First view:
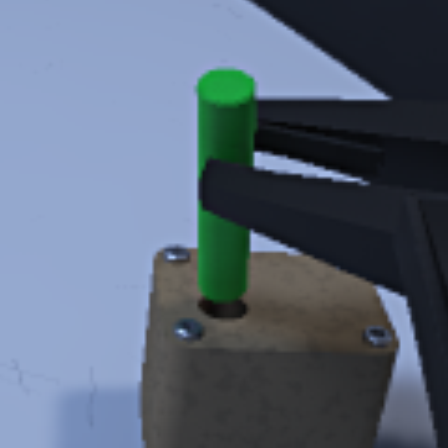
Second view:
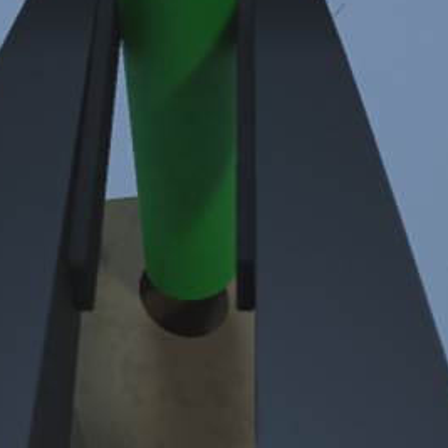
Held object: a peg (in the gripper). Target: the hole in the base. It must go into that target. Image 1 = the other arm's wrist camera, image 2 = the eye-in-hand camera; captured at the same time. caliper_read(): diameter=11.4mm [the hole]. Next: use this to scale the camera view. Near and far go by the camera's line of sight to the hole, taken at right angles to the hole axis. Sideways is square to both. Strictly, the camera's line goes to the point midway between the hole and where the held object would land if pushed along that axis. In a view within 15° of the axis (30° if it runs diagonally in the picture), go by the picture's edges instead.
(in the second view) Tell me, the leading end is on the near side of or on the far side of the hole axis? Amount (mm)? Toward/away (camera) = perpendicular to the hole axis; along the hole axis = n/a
0.0 mm
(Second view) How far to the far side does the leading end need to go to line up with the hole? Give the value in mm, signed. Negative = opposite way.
0.0
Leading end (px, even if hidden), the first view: [223, 285]
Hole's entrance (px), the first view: [223, 306]
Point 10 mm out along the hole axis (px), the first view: [228, 268]
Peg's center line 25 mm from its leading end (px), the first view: [224, 207]
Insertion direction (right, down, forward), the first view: [-0.08, 0.86, 0.50]
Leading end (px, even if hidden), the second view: [192, 261]
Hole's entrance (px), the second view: [184, 294]
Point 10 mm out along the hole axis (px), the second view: [211, 250]
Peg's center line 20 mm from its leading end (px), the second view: [186, 153]
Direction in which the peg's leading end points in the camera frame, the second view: [0.00, 0.69, 0.72]
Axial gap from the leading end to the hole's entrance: 6.2 mm
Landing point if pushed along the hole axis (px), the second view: [175, 289]
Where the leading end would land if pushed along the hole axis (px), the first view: [219, 308]
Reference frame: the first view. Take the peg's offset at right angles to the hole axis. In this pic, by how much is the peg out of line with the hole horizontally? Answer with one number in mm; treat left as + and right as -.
+0.7 mm
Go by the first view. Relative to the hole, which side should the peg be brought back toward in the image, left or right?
Right
